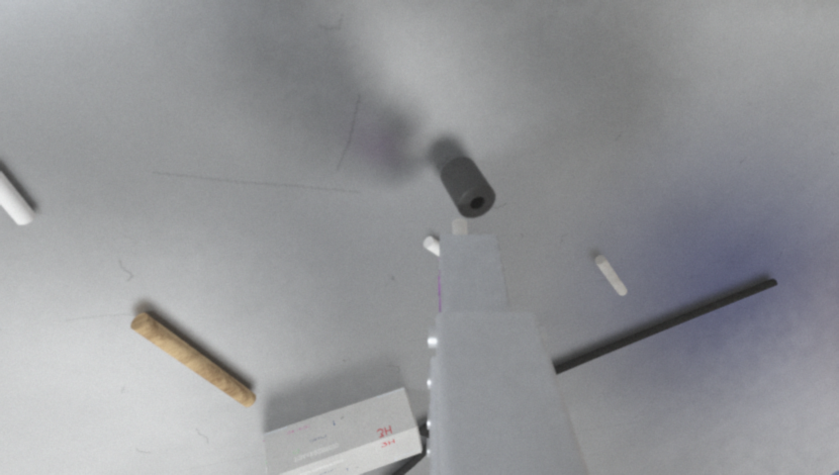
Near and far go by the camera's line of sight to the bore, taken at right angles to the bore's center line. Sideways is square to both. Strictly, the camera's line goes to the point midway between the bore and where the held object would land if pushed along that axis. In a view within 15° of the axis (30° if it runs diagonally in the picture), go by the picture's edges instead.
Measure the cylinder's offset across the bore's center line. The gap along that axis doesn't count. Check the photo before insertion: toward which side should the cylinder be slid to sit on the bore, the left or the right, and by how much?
The right, 7.8 mm
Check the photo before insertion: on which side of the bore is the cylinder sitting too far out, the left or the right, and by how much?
The left, 7.8 mm
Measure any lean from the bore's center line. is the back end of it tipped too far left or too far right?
left
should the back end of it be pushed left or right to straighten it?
right
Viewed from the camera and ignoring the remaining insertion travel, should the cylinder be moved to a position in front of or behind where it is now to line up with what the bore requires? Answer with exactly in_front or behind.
in_front
